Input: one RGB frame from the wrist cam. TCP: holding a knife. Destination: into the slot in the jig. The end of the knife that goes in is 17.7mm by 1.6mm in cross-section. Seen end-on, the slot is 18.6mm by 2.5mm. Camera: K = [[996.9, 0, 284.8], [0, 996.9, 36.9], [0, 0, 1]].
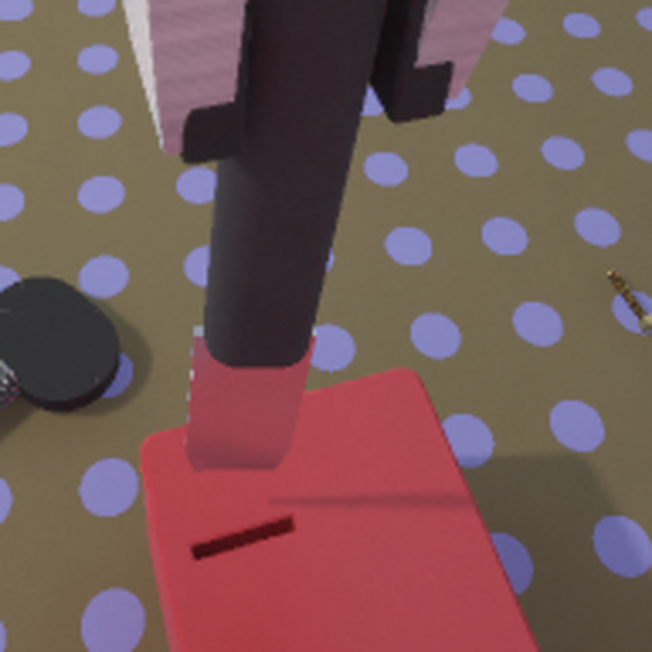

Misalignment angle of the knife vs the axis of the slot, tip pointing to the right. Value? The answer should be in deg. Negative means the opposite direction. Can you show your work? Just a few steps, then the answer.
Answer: Tip at (234, 468)
50 mm back along its center line: (258, 311)
If it were straight, that would be at (240, 310)
The difference has a component of 17.9 px to the right
At about 7.12 px/mm, that's 17.9 / 7.12 = 2.5 mm
Its rear end leans asin(2.5 / 50) = 3° that way, so its tip points to the left
Final answer: -3
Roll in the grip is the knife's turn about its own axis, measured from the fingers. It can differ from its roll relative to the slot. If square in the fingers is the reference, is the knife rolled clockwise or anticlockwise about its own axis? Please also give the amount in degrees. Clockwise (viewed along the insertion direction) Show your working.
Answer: Across its tip, its midline runs from (194, 469) to (274, 467)
Square in the fingers, that would run from (195, 478) to (273, 458)
So it's rolled about 14° clockwise
Final answer: 14 degrees clockwise
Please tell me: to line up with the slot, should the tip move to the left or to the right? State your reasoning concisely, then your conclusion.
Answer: Tip at (234, 468), slot at (244, 537)
Gap along the axis ≈ 12.6 mm
Pushed straight in, it lands at (233, 498)
Its miss has a component of 13.4 px to the left
Scale that way ≈ 5.54 px/mm
Offset = 13.4 / 5.54 = 2.4 mm
Final answer: Right
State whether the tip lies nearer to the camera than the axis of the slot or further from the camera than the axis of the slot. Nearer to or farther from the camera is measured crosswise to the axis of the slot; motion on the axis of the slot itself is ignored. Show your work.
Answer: Tip at (234, 468), slot at (244, 537)
Gap along the axis ≈ 12.6 mm
Pushed straight in, it lands at (233, 498)
Its miss has a component of 37.8 px further from the camera
Scale that way ≈ 5.72 px/mm
Offset = 37.8 / 5.72 = 6.6 mm
Final answer: Further
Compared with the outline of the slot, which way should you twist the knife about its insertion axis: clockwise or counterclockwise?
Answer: Twist it counterclockwise.
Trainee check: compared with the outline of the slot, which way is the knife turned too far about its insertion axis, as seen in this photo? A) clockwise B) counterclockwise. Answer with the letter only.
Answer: A
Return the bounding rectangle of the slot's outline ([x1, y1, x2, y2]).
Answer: [192, 515, 296, 559]
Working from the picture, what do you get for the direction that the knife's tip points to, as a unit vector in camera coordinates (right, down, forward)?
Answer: [-0.10, 0.73, 0.67]
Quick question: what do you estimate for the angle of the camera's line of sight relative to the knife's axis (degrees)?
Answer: 24
